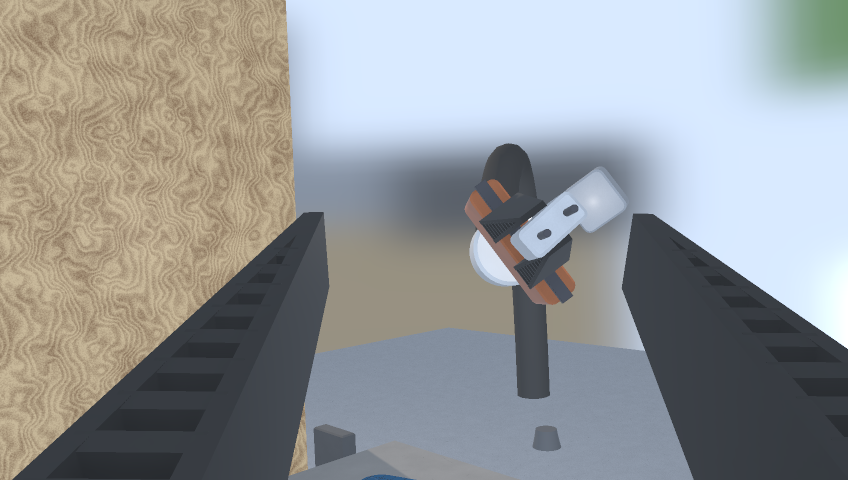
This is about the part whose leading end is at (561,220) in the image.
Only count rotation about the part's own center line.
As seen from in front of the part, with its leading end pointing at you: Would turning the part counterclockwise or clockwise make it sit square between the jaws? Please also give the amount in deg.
5° clockwise
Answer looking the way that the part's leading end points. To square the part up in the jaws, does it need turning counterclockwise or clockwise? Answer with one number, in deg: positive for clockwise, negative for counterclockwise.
-5
